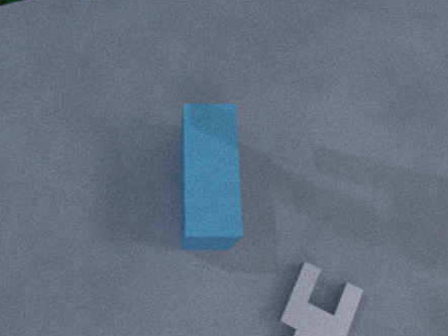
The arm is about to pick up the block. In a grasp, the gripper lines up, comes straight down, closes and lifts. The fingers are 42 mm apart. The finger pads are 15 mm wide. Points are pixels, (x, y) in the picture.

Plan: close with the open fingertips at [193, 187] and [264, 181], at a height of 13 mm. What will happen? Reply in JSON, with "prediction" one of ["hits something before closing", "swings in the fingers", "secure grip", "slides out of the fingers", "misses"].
{"prediction": "hits something before closing"}
